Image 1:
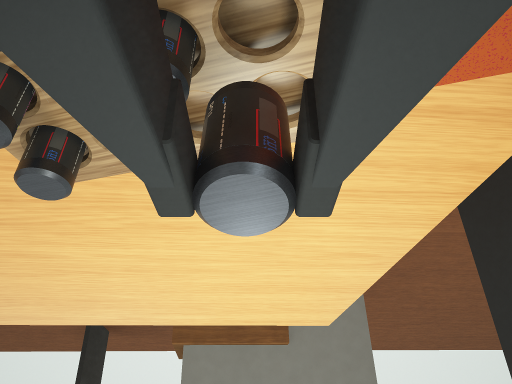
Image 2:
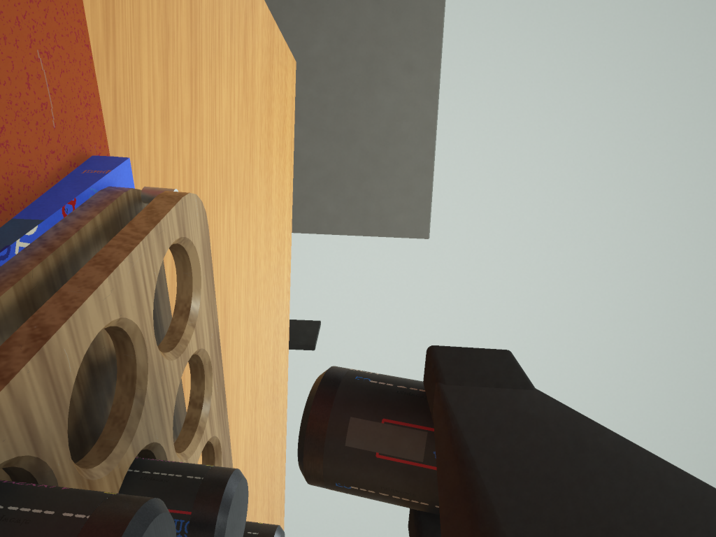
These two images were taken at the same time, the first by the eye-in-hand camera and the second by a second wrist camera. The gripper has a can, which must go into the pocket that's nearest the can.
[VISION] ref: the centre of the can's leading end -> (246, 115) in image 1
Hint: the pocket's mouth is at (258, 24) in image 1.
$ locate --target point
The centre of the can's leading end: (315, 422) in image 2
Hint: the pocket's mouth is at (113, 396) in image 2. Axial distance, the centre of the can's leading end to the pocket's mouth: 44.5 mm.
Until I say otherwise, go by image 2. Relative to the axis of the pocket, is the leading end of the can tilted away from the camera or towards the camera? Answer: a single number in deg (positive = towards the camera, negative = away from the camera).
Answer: -9
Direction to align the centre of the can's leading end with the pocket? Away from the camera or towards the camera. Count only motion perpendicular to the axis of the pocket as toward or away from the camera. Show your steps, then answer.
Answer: Image 2: leading end at (315, 422), pocket at (113, 396)
Image 1: leading end at (246, 115), pocket at (258, 24)
Let g be the gap along the axis, d the offset away from image 2's camera, and s the offset downward in image 2
s ≈ 1.1 mm
In image 2 it looks 42.5 mm out along the axis: 0.9 g + 0.43 d = 42.5
In image 1 it looks -3.7 mm across the axis (right is positive): -0.51 d - 0.86 s = -3.7
Solving: g = 44.6 mm, d = 5.4 mm
Answer: Towards
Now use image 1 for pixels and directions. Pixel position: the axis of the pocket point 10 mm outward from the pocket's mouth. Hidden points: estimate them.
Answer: (258, 39)
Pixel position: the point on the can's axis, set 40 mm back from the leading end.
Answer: (244, 203)
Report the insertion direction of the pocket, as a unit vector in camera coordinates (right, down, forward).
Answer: [0.00, -0.82, 0.58]
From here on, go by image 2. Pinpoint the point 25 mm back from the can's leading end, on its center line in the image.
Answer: (425, 444)
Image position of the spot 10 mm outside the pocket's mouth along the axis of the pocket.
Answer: (157, 401)
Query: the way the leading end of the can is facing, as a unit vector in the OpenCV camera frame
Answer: [-0.96, -0.13, 0.24]
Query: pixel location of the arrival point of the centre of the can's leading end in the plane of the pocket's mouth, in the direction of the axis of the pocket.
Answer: (123, 402)
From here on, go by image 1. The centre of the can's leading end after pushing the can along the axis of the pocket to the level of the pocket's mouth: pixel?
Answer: (248, 34)
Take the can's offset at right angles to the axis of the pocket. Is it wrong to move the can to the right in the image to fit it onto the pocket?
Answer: No
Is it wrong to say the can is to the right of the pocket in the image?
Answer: Yes
